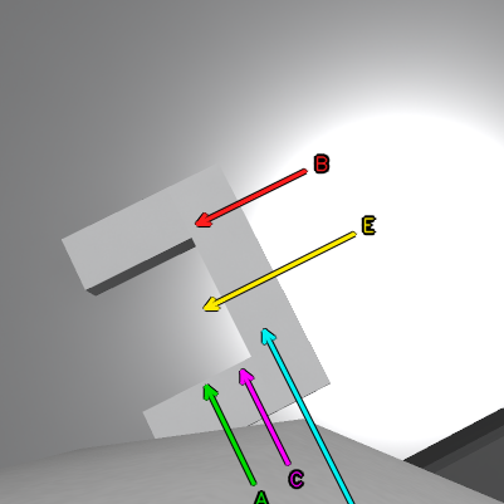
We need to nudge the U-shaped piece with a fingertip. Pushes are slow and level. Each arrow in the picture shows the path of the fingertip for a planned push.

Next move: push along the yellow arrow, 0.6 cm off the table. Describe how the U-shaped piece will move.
It slides along with almost no turn.
